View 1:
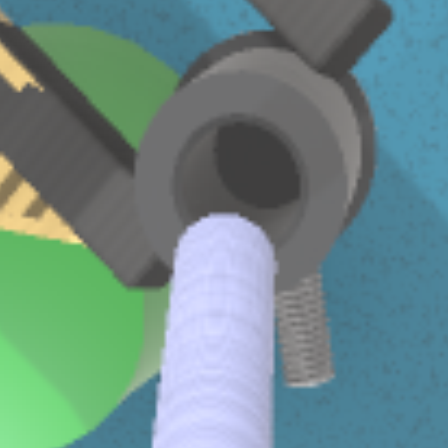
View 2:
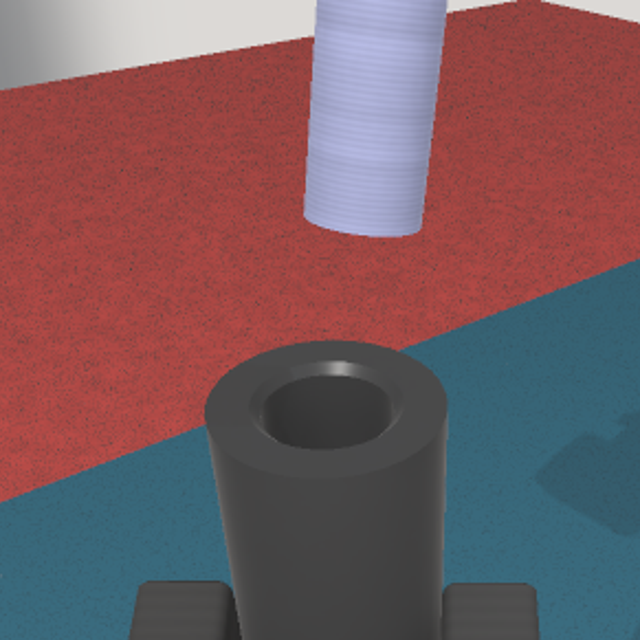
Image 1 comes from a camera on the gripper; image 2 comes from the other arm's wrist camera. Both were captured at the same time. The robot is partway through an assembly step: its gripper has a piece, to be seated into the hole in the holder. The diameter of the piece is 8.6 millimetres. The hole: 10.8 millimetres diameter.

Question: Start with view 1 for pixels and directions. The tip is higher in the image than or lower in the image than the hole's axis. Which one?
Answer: lower
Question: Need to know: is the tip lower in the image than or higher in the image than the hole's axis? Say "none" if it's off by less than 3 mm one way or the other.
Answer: lower
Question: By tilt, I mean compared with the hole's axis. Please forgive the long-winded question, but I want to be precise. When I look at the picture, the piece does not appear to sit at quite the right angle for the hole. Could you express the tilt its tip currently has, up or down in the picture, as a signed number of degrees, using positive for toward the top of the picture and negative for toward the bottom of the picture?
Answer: +13°
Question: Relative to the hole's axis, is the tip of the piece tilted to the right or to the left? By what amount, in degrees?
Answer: left, 4°
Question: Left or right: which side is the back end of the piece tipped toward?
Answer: Right
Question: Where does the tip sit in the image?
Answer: [225, 264]
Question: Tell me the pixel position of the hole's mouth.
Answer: [240, 188]
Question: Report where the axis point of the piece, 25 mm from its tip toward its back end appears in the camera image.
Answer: [215, 394]
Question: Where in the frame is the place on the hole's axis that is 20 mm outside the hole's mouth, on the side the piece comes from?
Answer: [216, 220]
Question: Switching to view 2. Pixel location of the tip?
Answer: [362, 220]
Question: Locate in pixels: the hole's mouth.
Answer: [326, 403]
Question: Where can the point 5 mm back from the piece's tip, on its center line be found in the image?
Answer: [369, 148]
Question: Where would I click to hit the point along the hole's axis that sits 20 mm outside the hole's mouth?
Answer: [309, 152]
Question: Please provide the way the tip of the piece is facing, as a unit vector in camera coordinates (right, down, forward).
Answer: [-0.12, 0.86, 0.50]
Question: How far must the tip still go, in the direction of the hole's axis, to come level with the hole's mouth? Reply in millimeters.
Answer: 13.9 mm
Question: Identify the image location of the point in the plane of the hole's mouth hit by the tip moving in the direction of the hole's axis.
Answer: [368, 382]
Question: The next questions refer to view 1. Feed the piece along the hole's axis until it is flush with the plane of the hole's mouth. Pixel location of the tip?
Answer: [241, 239]
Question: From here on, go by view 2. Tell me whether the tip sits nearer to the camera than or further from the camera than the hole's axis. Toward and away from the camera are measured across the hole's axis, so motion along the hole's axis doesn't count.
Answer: further
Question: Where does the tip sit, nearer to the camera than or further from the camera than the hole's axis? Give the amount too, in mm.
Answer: further, 2.7 mm
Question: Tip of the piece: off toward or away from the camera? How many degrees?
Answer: Toward, 11°
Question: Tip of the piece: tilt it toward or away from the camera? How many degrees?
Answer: Away, 11°
